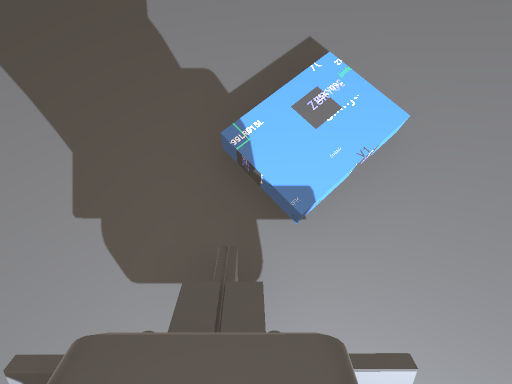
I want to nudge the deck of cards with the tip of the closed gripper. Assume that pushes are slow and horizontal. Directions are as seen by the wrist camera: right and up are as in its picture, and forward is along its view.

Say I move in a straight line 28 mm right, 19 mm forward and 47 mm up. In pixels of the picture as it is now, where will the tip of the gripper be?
[283, 169]

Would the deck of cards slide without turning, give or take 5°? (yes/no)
yes

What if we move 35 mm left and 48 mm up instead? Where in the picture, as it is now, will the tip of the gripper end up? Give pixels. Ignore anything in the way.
[157, 165]

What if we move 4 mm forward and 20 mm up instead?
[229, 221]

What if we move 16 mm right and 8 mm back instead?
[260, 267]
